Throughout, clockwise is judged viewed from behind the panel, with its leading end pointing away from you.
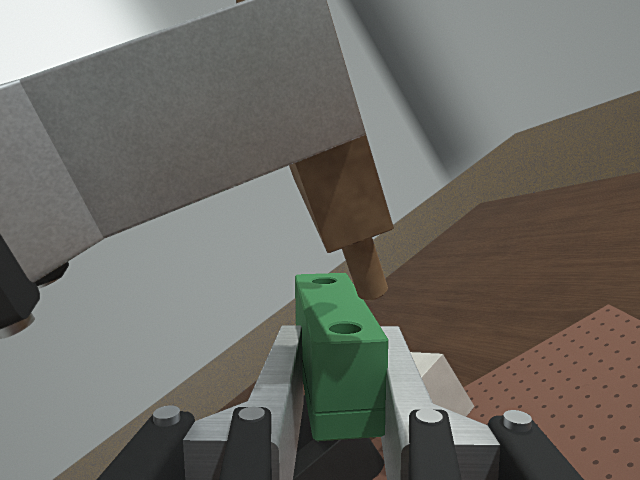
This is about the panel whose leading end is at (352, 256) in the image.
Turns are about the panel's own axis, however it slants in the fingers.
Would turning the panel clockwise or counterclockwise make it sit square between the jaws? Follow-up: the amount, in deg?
Counterclockwise, 4°
